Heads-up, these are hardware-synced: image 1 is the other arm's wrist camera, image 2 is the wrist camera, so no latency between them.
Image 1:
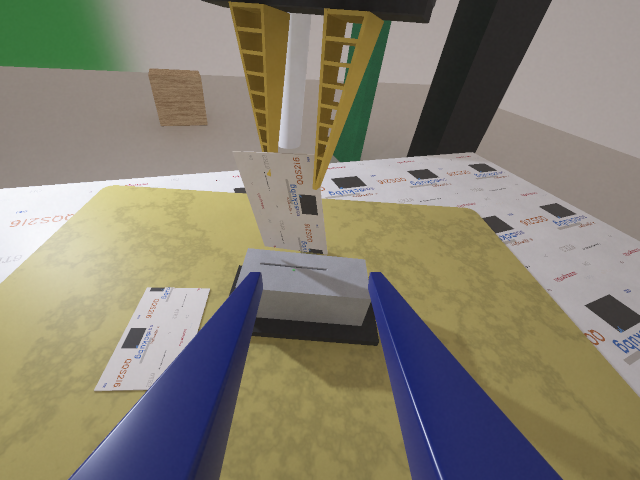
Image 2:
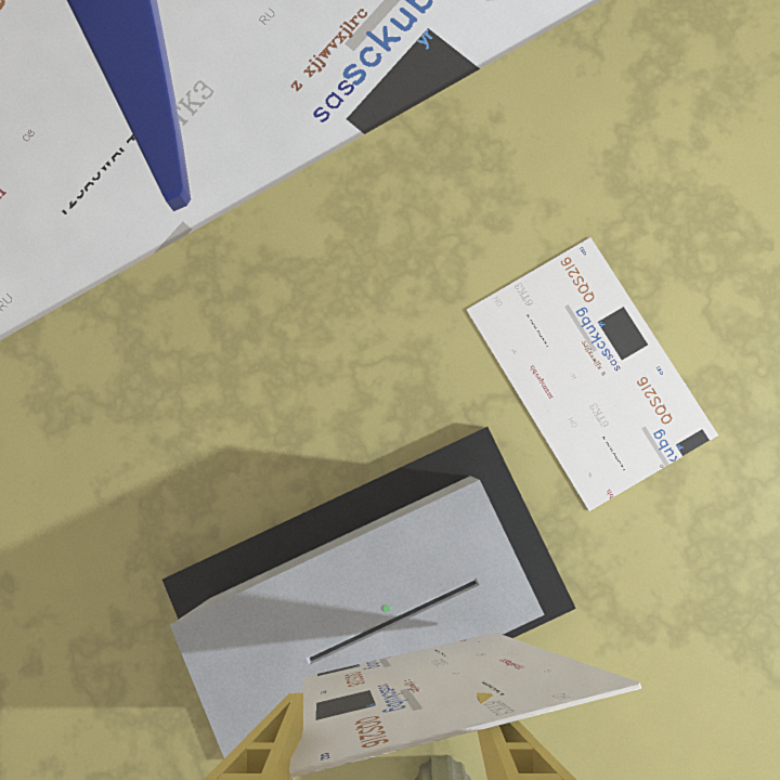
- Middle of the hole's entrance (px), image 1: (293, 266)
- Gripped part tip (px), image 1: (295, 250)
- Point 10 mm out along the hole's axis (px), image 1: (294, 257)
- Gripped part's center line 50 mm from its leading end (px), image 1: (283, 201)
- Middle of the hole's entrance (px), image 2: (392, 621)
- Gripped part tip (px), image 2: (402, 655)
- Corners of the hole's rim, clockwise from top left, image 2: (311, 656), (471, 581), (473, 585), (313, 660)
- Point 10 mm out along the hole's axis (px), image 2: (391, 630)
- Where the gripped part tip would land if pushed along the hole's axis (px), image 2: (403, 642)
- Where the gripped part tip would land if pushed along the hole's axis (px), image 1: (294, 260)

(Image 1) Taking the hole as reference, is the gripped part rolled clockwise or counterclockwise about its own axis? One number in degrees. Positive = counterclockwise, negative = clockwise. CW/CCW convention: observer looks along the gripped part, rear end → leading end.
-14

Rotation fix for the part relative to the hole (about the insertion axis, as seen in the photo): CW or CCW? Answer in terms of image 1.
CCW

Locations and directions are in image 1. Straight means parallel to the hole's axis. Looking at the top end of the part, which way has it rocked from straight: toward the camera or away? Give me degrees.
Toward the camera, 5°

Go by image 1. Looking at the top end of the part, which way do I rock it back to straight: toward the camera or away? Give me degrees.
Away from the camera, 5°

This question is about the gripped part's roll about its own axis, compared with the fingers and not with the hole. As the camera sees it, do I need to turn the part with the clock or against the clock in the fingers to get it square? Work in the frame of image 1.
with

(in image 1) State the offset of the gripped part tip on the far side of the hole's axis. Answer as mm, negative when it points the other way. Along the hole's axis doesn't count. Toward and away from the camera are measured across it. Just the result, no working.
+6.9

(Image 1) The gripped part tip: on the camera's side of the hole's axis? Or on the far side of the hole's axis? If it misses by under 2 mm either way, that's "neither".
Far side

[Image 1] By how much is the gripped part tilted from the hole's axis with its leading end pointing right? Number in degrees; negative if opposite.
+12

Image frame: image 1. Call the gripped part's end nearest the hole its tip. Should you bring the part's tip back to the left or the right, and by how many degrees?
The left, 12°

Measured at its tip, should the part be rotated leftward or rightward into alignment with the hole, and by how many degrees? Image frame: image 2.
Rightward, 9°
